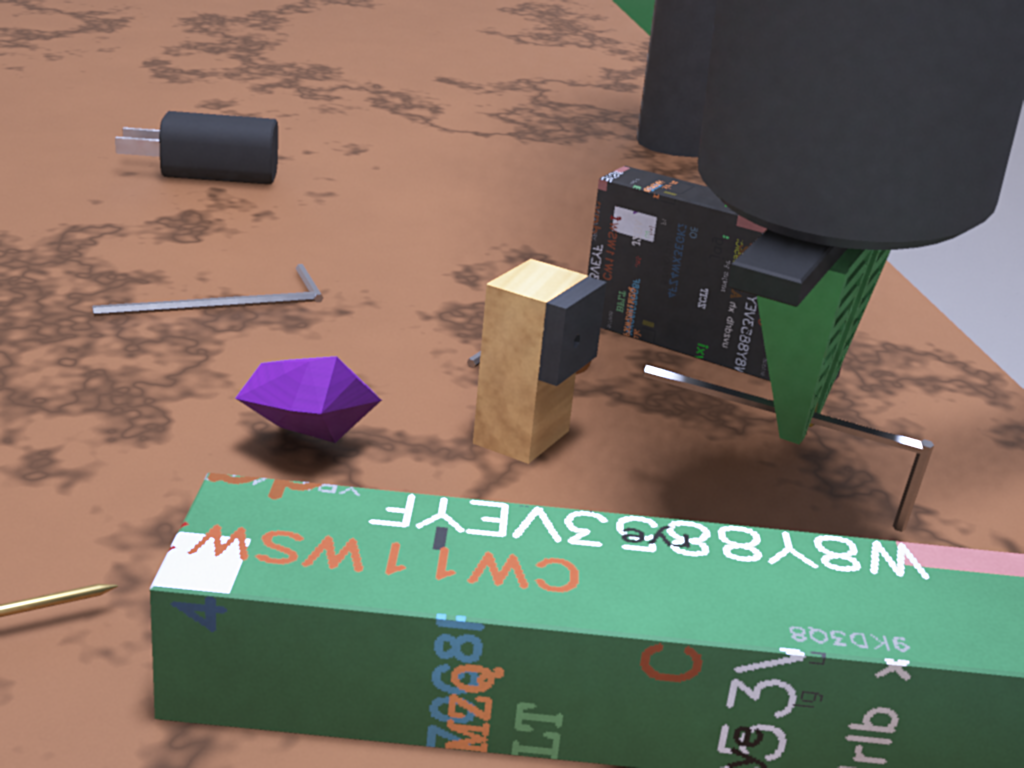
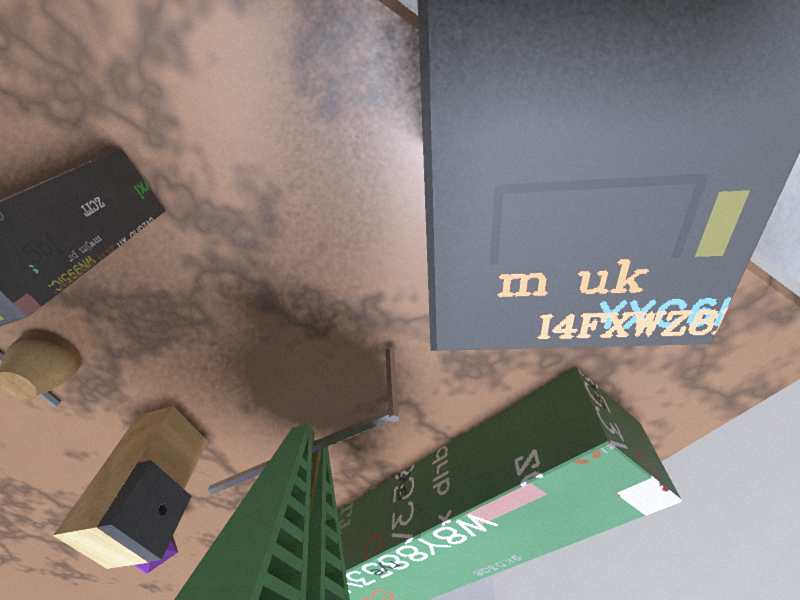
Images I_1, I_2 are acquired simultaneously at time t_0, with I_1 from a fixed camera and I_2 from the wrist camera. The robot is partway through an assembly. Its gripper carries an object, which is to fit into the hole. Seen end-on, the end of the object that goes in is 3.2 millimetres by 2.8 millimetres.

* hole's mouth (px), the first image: x=576, y=341
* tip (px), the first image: x=644, y=370
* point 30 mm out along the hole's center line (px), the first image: x=685, y=375
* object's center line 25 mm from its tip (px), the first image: x=742, y=398
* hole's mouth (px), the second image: x=163, y=509
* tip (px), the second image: x=211, y=489
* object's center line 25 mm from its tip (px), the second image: x=270, y=465
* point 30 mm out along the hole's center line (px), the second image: x=239, y=495
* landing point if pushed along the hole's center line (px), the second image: x=164, y=498
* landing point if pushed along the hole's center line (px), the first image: x=578, y=349
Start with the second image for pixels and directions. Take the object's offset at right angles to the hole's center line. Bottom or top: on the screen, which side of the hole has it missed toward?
top
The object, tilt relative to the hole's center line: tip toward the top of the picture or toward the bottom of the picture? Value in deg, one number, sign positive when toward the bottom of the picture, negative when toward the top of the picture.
9
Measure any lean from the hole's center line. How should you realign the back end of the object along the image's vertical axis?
Tilt it down
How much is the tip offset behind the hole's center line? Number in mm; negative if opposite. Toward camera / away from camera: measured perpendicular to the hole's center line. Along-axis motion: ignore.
0.5
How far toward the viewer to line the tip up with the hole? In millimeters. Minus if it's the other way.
0.5
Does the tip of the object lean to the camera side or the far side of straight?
It leans to the far side, by 7°.
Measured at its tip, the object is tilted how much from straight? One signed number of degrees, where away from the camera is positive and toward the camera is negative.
+7°
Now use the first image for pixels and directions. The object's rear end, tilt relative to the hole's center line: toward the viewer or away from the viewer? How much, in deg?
11° away
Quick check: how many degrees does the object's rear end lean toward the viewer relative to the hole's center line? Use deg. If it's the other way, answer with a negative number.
-11
